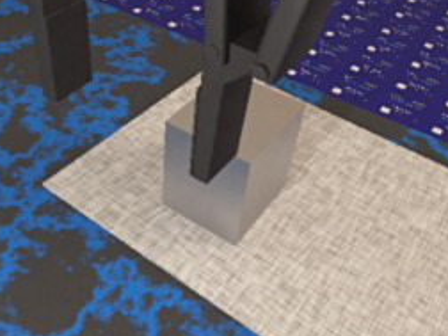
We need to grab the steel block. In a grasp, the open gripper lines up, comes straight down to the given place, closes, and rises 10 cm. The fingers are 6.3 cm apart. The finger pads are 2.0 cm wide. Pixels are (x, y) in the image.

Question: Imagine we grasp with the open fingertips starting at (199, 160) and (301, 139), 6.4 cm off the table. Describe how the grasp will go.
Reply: It slips out as the fingers close.
